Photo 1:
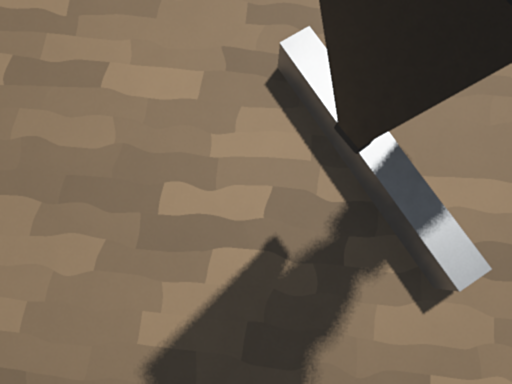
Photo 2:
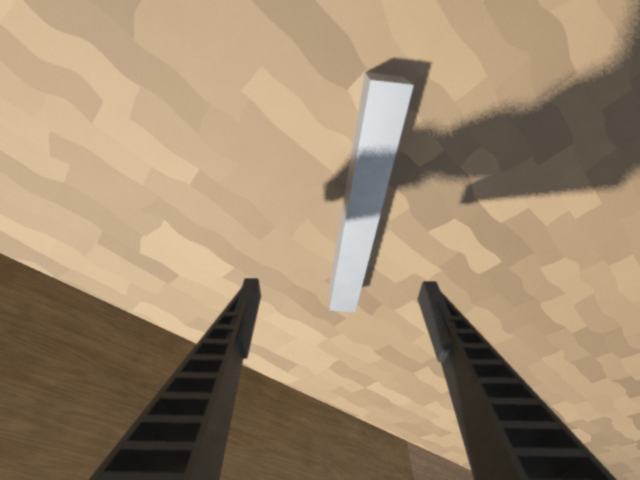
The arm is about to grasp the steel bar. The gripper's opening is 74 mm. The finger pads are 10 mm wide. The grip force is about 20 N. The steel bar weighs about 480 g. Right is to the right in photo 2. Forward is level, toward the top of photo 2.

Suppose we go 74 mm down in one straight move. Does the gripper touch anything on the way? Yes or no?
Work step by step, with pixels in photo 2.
Path of the gripper's tip: (339, 288) to (335, 207)
Height above the table: 66 mm to -8 mm
After 66 mm, a finger hits the table at (401, 221).
Answer: Yes
